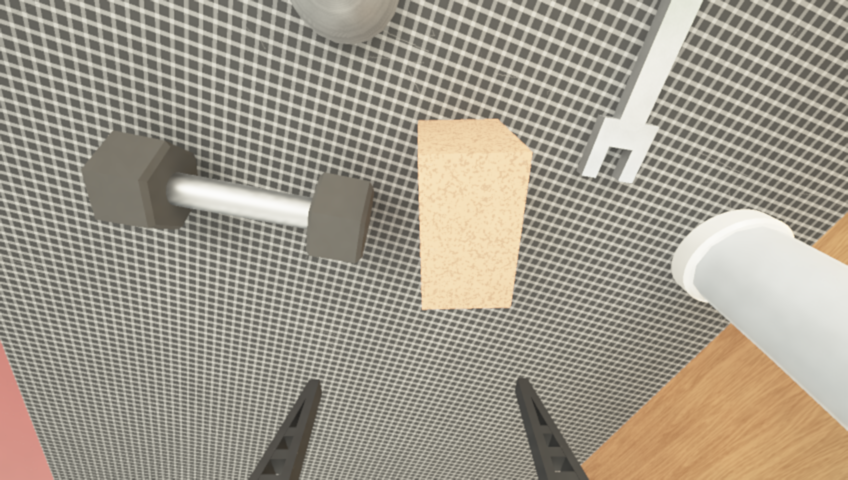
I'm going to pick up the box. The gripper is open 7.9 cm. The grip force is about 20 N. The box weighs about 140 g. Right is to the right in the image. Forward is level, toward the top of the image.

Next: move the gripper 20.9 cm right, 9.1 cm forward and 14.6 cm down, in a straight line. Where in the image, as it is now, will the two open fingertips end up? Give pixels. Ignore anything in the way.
[679, 95] and [798, 96]

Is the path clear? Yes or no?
Yes

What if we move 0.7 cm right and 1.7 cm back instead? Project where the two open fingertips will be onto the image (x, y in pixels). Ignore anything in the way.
[344, 412] and [527, 410]

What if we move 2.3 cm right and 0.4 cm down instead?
[378, 377] and [567, 376]

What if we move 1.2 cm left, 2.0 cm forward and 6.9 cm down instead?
[325, 253] and [469, 253]

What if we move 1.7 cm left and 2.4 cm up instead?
[252, 447] and [483, 445]

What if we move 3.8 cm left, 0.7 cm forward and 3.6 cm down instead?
[258, 313] and [421, 312]

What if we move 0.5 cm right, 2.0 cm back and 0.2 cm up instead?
[338, 418] and [521, 417]

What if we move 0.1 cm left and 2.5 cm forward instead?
[308, 341] and [522, 340]

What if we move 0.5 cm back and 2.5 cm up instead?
[305, 459] and [531, 457]
